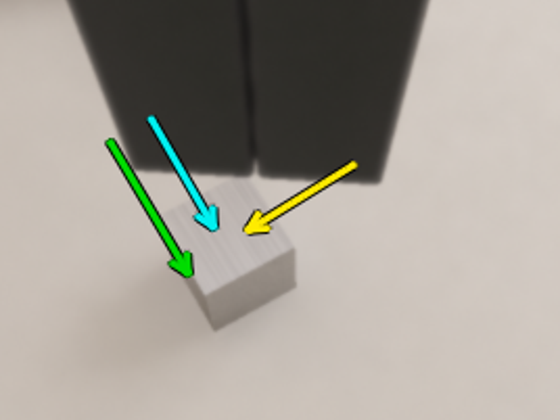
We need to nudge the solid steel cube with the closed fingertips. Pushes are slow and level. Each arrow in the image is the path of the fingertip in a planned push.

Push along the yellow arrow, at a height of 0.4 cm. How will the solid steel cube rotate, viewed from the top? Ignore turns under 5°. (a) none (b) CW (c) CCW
c
